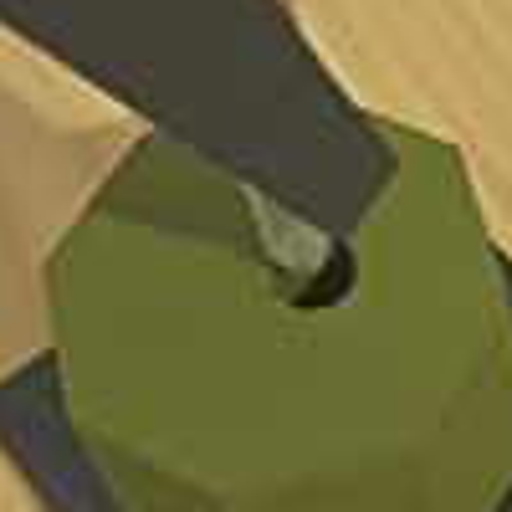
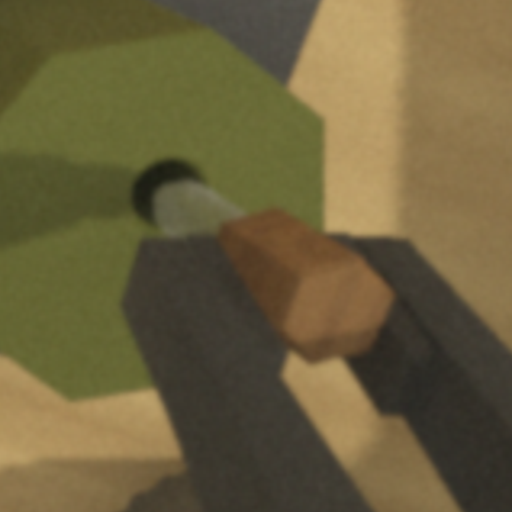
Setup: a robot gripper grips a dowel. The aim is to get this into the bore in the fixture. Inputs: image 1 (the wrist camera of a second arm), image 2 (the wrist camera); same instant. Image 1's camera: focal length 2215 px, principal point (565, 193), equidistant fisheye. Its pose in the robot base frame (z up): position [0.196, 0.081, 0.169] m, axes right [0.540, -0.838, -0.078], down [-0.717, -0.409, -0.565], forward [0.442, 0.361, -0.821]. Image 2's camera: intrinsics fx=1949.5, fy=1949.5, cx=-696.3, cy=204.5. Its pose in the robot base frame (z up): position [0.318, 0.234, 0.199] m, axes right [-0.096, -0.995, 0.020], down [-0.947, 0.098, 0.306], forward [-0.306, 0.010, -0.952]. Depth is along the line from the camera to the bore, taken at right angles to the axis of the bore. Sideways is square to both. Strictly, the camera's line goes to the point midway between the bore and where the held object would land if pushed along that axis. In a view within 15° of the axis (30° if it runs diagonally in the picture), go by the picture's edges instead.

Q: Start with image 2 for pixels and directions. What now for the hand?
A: It's lined up and straight, so guide it straight in.
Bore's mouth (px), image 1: (313, 270)
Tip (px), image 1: (305, 259)
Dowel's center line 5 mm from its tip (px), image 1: (294, 223)
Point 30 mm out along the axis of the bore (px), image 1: (236, 27)
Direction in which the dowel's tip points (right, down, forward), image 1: [0.08, 0.56, 0.82]
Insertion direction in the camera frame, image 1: [0.08, 0.57, 0.82]
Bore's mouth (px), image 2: (167, 194)
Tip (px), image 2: (168, 198)
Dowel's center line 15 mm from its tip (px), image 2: (246, 252)
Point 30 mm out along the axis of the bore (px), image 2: (337, 309)
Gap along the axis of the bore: 0.001 m
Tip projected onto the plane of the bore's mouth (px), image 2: (162, 194)
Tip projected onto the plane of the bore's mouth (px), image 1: (308, 268)
